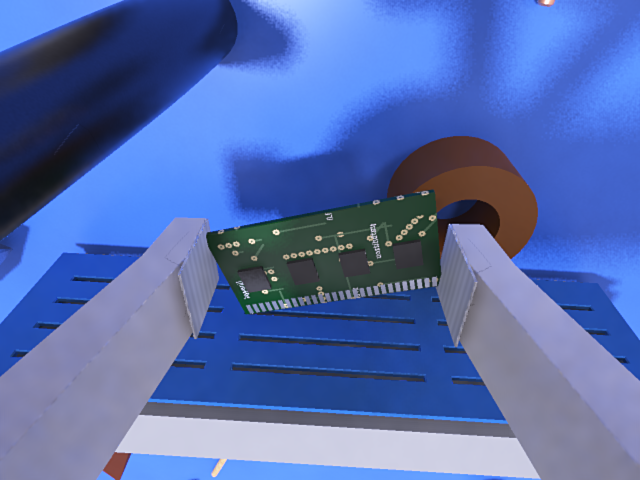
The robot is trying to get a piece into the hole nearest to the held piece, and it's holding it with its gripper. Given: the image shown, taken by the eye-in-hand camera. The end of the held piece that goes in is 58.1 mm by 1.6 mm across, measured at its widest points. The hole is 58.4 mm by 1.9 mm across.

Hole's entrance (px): (329, 342)
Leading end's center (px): (339, 299)
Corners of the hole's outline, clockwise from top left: (241, 334), (417, 345), (418, 350), (240, 339)
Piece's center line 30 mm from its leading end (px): (313, 217)
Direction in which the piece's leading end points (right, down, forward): [0.24, 0.76, 0.60]
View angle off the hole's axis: 37 degrees
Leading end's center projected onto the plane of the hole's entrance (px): (335, 342)
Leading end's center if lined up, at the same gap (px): (332, 298)
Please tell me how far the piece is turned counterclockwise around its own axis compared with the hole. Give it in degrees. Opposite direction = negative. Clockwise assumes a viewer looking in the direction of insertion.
1
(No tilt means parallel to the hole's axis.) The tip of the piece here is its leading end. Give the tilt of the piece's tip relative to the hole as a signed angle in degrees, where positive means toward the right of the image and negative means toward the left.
+16°
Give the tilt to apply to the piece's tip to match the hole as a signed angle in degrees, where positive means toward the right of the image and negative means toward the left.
-16°
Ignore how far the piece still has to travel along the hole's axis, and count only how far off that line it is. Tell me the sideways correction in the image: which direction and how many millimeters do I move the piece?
Left, 2.0 mm
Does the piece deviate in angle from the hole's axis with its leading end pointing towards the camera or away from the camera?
Away
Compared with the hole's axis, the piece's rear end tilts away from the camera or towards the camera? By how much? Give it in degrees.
Towards, 2 degrees
